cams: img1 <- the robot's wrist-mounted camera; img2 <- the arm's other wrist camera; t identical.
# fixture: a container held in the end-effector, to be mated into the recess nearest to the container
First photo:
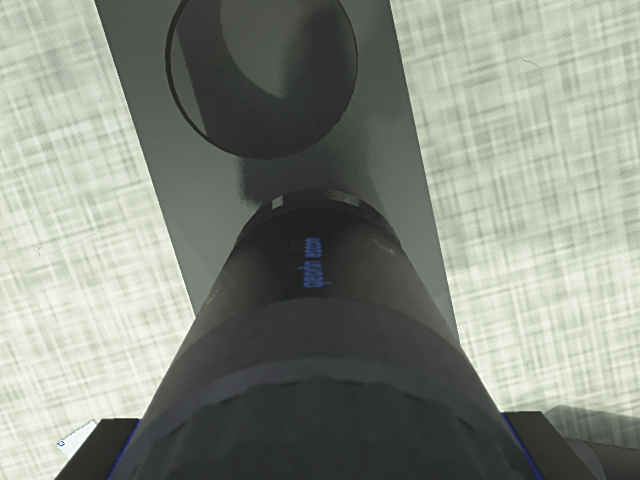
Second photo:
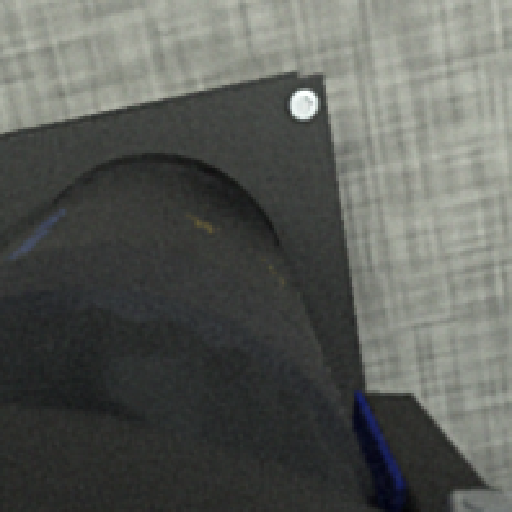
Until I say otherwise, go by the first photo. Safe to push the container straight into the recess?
Yes. It's lined up and straight, so slide it straight in.

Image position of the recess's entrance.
(317, 276)

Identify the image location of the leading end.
(317, 289)

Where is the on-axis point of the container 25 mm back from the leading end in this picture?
(317, 316)

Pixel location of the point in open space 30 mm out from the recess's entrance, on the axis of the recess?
(318, 304)

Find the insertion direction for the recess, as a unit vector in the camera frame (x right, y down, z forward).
[0.00, -0.24, 0.97]

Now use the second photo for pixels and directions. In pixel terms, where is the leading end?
(153, 301)

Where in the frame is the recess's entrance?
(156, 287)

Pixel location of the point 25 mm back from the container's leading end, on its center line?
(147, 330)

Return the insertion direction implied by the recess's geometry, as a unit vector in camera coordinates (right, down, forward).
[0.02, -0.37, 0.93]

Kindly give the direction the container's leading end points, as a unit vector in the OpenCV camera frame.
[0.02, -0.37, 0.93]

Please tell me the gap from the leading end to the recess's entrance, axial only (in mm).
14.9

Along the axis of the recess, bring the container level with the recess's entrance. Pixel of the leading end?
(156, 286)

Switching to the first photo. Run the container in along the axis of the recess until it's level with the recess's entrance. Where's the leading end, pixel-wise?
(317, 276)
